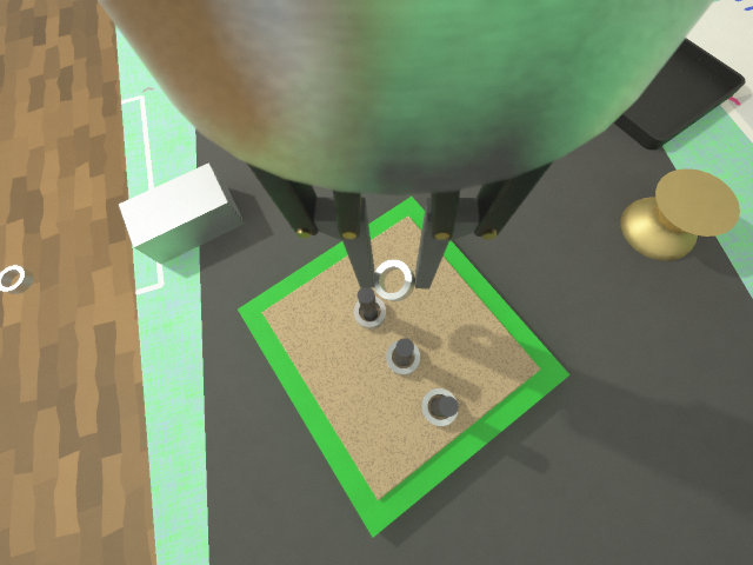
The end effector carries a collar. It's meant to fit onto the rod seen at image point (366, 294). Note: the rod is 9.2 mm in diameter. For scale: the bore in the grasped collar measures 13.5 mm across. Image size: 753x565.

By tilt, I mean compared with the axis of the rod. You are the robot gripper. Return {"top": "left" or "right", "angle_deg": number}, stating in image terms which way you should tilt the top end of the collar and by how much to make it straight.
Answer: {"top": "right", "angle_deg": 20.6}

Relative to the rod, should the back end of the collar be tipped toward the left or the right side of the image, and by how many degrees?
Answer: Toward the right side, 20.6 degrees

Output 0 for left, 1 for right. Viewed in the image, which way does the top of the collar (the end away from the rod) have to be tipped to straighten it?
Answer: 1

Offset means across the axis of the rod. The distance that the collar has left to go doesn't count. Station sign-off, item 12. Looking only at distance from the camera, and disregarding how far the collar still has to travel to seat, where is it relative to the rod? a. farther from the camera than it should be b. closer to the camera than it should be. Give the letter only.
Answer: a

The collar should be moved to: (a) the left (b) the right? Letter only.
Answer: a
